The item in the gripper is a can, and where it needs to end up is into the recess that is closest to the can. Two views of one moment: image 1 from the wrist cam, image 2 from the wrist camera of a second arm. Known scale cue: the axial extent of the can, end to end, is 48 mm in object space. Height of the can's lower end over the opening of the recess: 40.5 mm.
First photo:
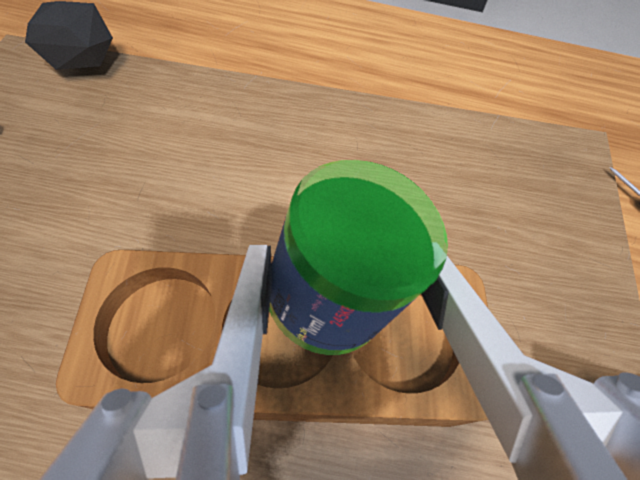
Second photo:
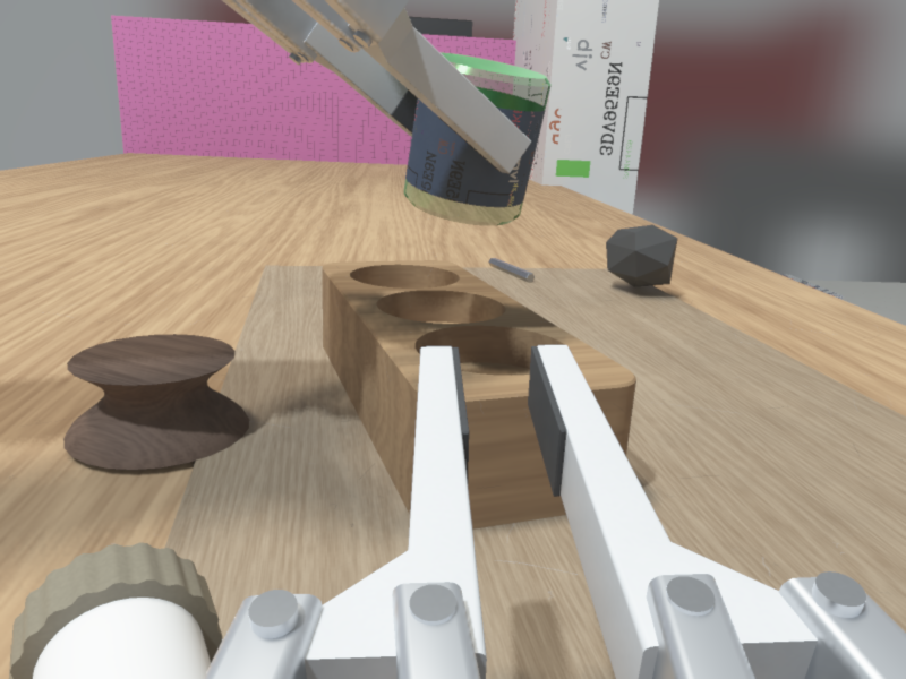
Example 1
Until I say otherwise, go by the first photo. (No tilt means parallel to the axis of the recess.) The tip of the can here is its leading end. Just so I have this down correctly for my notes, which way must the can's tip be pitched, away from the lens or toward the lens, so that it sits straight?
Away
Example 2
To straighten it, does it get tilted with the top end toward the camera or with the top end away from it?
Top toward
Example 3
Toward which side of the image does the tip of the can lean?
Left
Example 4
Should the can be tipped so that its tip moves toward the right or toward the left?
Its tip should move toward the right.
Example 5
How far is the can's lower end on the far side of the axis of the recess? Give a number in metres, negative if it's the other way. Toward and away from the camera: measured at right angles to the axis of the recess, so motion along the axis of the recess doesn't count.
-0.0010
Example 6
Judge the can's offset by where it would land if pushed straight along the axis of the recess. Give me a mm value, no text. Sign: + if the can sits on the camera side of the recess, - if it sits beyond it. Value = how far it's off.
1.0
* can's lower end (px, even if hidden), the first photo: x=325, y=295
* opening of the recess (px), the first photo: x=281, y=326
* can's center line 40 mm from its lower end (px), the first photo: x=363, y=234
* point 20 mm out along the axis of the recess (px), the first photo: x=278, y=312
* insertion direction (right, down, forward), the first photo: [-0.04, 0.47, 0.88]
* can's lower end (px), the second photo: x=461, y=206
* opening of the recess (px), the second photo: x=441, y=305
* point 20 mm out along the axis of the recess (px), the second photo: x=443, y=254
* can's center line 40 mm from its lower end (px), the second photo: x=484, y=89
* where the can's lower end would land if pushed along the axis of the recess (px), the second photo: x=455, y=317
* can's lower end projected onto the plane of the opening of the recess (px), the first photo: x=320, y=328
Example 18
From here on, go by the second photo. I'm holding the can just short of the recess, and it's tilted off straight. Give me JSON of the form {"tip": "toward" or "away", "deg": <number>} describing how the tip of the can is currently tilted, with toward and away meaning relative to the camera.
{"tip": "away", "deg": 9}
